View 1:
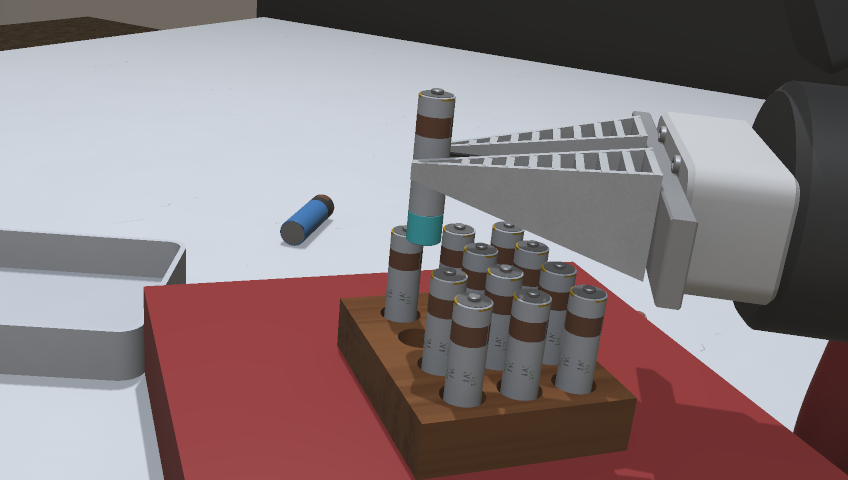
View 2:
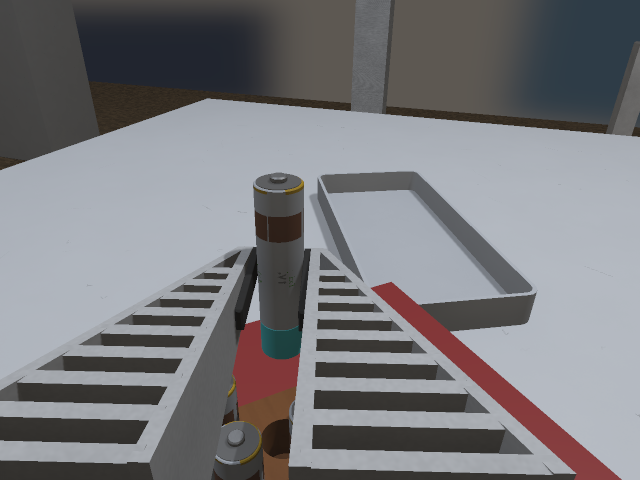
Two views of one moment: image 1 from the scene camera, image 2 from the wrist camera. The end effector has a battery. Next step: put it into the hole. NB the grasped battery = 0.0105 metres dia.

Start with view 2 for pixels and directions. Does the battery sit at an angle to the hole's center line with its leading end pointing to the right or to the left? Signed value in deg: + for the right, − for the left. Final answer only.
0
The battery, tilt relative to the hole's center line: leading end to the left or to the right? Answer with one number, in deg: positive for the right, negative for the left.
0
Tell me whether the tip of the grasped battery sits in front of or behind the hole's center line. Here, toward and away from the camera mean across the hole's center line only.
behind
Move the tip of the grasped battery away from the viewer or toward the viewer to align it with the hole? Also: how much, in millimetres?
toward, 2 mm
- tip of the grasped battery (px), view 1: (423, 240)
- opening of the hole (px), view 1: (419, 337)
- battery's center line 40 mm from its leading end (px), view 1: (436, 107)
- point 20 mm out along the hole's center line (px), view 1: (425, 278)
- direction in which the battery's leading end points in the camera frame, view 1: [-0.09, 0.93, 0.35]
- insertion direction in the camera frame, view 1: [-0.09, 0.93, 0.35]
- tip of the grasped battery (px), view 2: (282, 346)
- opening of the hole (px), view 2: (284, 438)
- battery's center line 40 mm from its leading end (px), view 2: (279, 198)
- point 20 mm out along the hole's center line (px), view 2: (282, 386)
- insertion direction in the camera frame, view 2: [-0.02, 0.88, 0.47]
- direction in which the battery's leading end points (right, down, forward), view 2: [-0.02, 0.88, 0.47]
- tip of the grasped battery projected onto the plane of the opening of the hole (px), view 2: (285, 433)
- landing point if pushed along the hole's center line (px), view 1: (413, 336)
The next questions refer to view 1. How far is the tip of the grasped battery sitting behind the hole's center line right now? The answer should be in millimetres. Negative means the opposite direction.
0
